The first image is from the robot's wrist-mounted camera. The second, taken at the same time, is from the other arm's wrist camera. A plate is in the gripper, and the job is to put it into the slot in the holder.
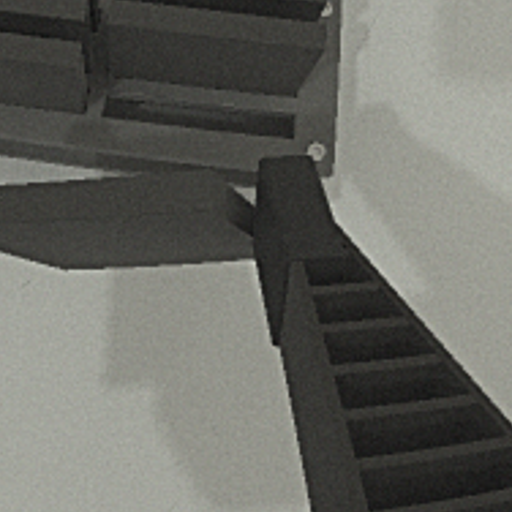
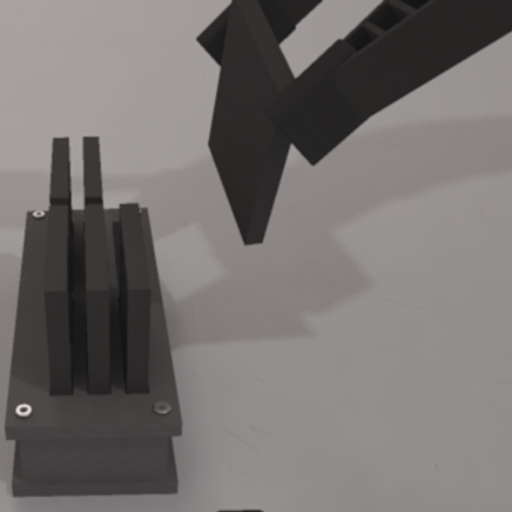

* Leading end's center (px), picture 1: (170, 251)
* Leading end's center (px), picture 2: (233, 191)
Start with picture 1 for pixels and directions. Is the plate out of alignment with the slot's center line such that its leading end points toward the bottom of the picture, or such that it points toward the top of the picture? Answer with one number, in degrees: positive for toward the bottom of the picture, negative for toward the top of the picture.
+2
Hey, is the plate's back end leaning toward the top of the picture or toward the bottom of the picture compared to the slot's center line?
Up
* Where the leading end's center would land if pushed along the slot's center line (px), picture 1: (164, 261)
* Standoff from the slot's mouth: 27.7 mm
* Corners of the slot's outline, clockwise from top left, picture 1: (105, 91), (295, 113), (293, 138), (101, 116)
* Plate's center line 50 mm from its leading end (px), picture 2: (258, 79)
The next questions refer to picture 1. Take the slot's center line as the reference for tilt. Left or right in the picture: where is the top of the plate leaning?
Left
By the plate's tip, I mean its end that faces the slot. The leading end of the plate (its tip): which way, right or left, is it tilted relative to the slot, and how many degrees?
Right, 20°
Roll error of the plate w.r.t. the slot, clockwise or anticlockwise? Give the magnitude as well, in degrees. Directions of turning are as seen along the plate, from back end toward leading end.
Anticlockwise, 8°
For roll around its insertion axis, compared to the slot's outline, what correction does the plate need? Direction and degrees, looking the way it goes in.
Clockwise 8°
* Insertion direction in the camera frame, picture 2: [0.04, 0.81, 0.59]
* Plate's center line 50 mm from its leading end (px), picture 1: (84, 215)
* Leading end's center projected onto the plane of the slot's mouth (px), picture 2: (227, 256)
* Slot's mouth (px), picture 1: (199, 115)
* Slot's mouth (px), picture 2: (123, 253)
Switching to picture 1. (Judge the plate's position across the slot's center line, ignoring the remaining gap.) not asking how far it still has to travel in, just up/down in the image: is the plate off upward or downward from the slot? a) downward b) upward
a
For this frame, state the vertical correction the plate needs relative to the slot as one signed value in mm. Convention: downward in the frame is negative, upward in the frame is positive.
+38.7 mm
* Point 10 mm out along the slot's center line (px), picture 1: (202, 105)
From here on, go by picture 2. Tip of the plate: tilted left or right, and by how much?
Left by 3°
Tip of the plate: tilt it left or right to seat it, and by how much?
Right by 3°
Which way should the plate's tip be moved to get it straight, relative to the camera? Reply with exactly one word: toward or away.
toward
